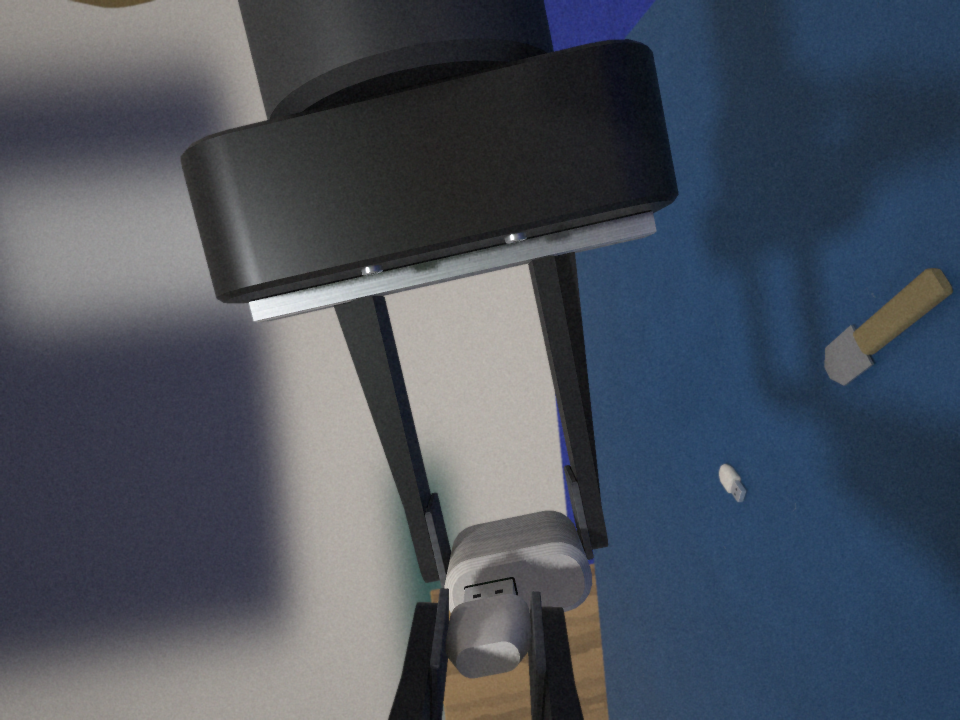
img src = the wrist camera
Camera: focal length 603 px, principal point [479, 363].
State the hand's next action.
It's lined up and straight, so push it straight in.
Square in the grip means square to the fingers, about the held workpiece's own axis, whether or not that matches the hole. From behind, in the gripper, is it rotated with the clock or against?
against
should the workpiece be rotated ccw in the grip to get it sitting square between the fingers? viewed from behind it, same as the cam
no
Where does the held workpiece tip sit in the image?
[490, 591]
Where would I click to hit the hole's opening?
[491, 591]
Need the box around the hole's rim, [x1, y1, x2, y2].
[463, 576, 518, 606]
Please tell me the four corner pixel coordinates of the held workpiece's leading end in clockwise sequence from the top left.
[464, 587], [512, 578], [516, 595], [468, 605]
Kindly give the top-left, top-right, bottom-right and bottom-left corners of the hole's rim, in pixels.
[463, 586], [514, 576], [518, 596], [468, 606]
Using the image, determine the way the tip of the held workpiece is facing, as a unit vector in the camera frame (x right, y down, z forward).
[0.03, -0.08, 1.00]
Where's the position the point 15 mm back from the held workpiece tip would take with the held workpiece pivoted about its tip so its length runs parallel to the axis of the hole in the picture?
[489, 622]
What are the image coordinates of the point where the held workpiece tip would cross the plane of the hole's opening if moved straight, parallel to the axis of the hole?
[490, 591]
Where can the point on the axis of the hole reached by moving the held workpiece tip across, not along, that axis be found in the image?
[491, 591]
